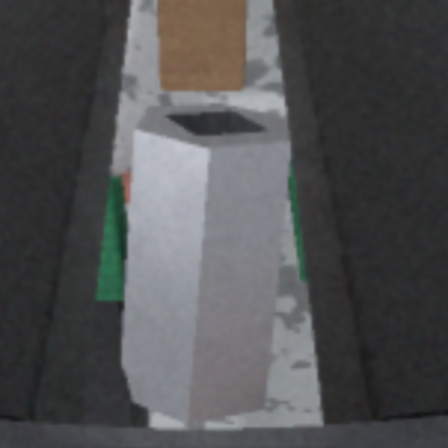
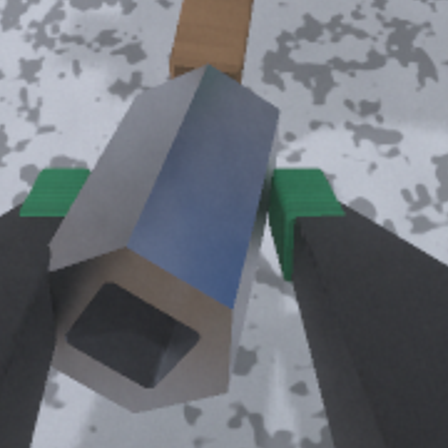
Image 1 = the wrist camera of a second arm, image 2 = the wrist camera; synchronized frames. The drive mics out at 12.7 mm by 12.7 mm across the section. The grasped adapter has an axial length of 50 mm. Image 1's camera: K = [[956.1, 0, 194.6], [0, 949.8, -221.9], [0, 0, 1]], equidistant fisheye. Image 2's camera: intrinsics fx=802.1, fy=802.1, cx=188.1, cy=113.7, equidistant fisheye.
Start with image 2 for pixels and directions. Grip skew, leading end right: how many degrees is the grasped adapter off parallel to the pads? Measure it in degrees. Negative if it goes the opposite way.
12
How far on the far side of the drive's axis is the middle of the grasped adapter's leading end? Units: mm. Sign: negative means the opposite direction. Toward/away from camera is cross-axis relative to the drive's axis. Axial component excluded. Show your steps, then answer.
Image 2: leading end at (206, 137), drive at (203, 86)
Image 1: leading end at (215, 123), drive at (202, 68)
Let g be the gap along the axis, d the offset away from image 2's camera, and s the offset to the right in image 2
s ≈ 2.1 mm
In image 2 it looks 8.4 mm out along the axis: 0.82 g + 0.57 d - 0.01 s = 8.4
In image 1 it looks 8.9 mm out along the axis: 0.76 g - 0.65 d - 0.04 s = 8.9
Solving: g = 11.0 mm, d = -1.0 mm
So: -1.0
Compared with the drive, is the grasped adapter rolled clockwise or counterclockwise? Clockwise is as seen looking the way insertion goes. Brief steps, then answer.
Across its leading end, its midline runs from (141, 96) to (270, 178)
Matched to the drive, that would run from (132, 123) to (282, 152)
So it's rolled about 24° clockwise
So: clockwise
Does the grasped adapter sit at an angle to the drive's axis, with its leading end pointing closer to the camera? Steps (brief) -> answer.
If it were straight, the grasped adapter would be seen about 59° from end-on
It's seen about 31° from end-on
Its tail end leans 59 - 31 = 28° closer to the camera, so its leading end points farther from the camera
So: no
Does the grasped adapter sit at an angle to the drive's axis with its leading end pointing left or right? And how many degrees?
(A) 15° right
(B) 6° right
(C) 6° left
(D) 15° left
B
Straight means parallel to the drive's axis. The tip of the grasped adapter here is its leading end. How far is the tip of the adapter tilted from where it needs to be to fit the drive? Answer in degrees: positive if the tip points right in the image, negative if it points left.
+6°
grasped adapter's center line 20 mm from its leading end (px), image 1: (207, 235)
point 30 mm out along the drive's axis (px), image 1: (202, 195)
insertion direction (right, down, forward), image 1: [-0.01, -0.92, -0.39]
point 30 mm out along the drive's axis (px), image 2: (175, 239)
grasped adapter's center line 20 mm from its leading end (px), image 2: (182, 202)
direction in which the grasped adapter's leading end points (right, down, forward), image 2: [0.20, -0.46, 0.86]
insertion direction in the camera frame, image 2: [0.16, -0.83, 0.54]
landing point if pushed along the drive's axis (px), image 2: (216, 85)
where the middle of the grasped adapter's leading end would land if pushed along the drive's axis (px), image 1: (216, 72)
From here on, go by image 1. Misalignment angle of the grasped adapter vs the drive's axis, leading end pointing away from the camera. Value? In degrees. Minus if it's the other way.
29
